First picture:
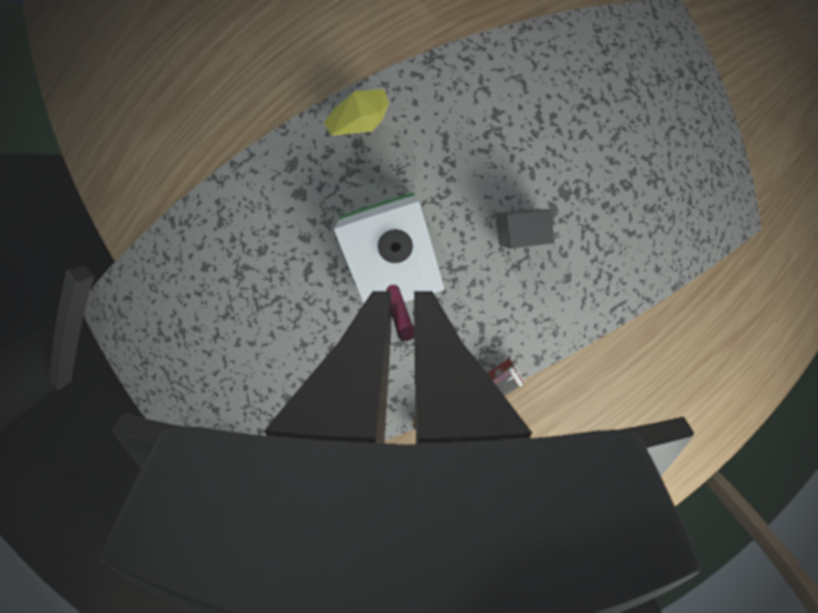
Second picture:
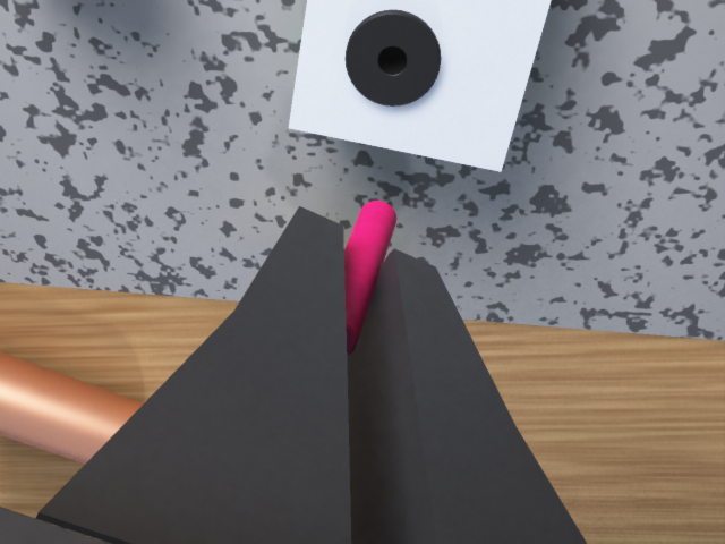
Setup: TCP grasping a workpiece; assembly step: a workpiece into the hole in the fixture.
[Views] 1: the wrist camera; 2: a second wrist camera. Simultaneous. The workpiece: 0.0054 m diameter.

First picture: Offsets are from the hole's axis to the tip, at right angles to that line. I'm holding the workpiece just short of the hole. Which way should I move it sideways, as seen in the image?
Right.
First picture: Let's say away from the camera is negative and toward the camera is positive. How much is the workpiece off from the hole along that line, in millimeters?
+4 mm
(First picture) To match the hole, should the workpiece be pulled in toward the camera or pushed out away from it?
Pushed out
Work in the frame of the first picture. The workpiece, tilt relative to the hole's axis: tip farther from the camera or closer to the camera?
Farther
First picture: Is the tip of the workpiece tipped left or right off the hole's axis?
Left
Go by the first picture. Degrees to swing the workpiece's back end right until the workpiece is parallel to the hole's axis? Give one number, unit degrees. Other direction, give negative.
-5
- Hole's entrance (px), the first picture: (395, 247)
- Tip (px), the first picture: (392, 290)
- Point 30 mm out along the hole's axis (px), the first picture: (398, 268)
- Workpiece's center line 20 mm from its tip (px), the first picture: (400, 315)
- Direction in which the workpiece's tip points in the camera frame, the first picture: [-0.16, -0.44, 0.88]
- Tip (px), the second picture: (378, 216)
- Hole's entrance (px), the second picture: (392, 61)
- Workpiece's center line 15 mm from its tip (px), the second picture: (359, 267)
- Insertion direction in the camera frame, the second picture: [0.09, -0.51, 0.86]
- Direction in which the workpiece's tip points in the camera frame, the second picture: [0.18, -0.49, 0.85]
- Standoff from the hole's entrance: 59 mm
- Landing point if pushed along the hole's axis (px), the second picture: (398, 84)
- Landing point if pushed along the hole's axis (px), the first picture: (388, 240)
